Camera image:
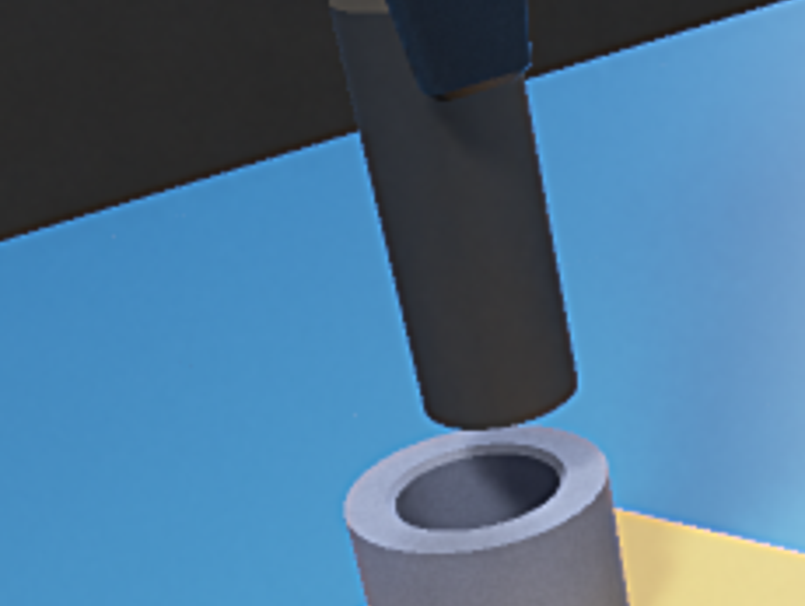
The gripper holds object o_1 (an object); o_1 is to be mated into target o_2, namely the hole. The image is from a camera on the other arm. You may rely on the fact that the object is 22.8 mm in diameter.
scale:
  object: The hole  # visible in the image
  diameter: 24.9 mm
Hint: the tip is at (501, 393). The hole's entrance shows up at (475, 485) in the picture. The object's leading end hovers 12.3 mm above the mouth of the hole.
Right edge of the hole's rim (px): (558, 470)
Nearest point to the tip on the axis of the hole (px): (460, 408)
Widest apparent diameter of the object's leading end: 156 px
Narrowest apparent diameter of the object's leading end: 65 px
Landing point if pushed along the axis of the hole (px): (515, 470)
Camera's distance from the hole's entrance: 27.6 cm
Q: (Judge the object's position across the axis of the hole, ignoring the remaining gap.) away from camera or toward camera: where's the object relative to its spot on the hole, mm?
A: away from camera, 2.6 mm
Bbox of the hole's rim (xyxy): [393, 446, 558, 527]
